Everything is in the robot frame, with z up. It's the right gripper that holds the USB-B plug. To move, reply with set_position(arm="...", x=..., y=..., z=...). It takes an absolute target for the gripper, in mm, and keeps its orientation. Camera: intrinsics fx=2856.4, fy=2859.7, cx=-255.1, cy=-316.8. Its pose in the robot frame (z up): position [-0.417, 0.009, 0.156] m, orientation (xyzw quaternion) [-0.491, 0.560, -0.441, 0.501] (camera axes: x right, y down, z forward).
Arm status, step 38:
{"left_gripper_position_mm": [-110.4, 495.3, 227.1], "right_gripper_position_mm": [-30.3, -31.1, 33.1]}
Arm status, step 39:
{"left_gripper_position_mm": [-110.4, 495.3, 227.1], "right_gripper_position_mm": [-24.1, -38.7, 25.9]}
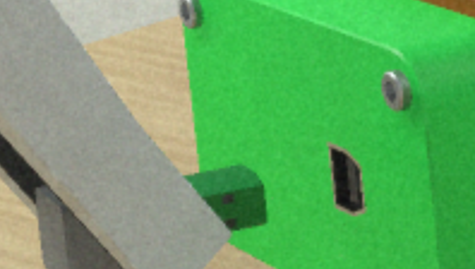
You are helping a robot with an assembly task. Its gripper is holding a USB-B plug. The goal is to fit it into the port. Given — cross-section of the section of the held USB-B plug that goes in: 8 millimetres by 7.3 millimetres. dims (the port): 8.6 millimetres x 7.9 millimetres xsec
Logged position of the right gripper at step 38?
[-30.3, -31.1, 33.1]

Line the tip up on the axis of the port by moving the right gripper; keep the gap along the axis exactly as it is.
set_position(arm="right", x=-27.8, y=-39.8, z=26.5)
